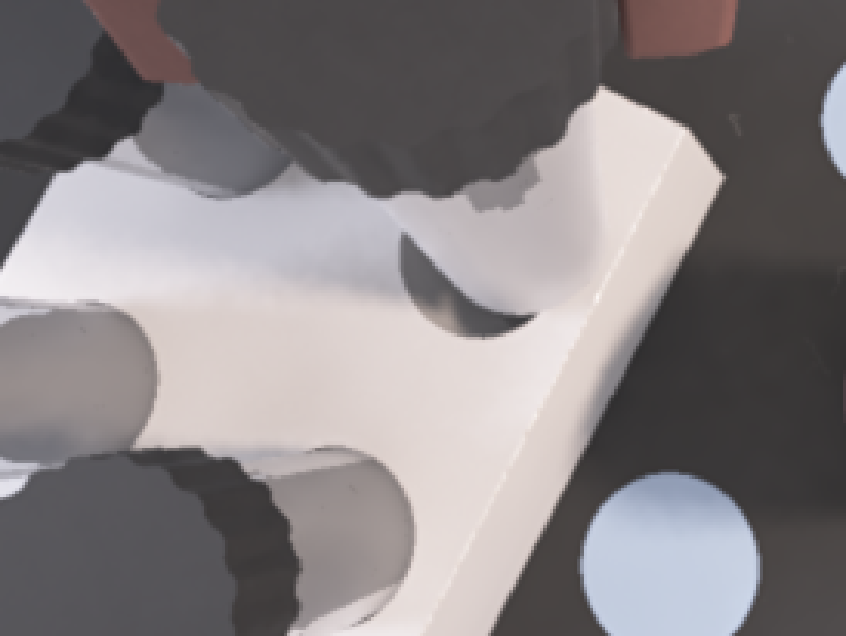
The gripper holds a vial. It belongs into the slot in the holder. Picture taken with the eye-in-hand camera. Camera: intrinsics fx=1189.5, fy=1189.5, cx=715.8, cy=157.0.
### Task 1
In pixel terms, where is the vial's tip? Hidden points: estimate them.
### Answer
[523, 230]
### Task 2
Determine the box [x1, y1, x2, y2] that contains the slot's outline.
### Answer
[399, 165, 566, 338]
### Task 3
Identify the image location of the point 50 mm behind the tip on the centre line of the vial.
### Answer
[469, 114]
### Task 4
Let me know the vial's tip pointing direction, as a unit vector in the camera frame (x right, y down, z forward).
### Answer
[-0.06, 0.27, 0.96]
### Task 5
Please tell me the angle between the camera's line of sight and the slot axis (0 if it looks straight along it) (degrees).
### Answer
19°
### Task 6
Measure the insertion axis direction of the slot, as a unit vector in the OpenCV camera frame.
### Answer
[0.12, 0.17, 0.98]
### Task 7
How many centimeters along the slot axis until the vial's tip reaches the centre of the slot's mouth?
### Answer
0.22 cm
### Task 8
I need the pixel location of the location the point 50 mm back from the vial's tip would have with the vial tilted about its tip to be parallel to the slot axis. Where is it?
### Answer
[365, 168]
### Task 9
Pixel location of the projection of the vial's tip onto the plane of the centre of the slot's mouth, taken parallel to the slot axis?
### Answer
[528, 232]
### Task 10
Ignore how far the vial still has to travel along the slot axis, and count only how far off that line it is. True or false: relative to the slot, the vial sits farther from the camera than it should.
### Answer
False
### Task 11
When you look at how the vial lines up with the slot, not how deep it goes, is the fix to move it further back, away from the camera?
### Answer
Yes
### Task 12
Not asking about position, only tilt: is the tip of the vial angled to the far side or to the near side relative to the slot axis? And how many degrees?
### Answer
Far side, 8°
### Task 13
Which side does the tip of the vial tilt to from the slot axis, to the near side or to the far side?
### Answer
Far side
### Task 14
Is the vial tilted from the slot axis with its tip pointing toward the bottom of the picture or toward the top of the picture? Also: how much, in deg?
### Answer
Down, 9°
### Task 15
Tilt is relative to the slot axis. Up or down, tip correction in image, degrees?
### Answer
Up 9°
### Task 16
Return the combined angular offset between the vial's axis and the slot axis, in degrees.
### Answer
12°
